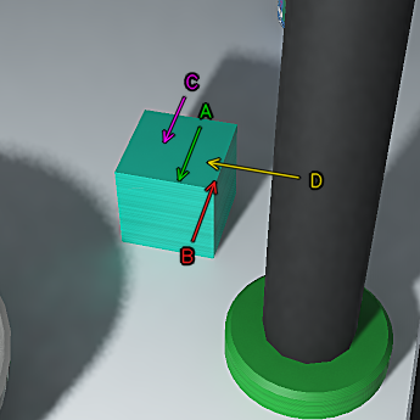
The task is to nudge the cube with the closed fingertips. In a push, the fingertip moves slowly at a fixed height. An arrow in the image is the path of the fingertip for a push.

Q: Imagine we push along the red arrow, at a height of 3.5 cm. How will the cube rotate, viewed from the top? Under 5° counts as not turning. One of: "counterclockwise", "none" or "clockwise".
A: counterclockwise
